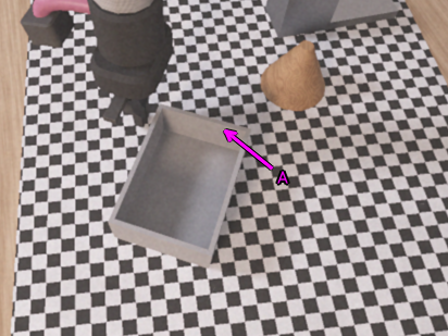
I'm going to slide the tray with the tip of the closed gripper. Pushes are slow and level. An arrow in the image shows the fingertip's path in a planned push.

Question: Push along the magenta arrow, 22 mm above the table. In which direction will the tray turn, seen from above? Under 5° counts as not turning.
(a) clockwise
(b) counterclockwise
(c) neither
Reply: b
